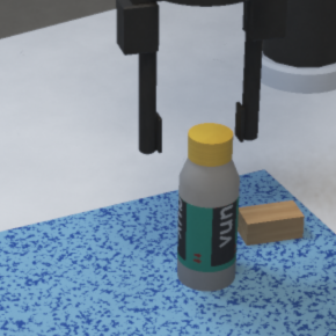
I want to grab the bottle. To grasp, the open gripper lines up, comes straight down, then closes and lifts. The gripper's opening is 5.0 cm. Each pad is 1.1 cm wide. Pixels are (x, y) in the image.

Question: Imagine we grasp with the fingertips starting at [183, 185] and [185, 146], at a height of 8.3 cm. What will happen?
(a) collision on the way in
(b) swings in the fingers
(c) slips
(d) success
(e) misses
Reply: c
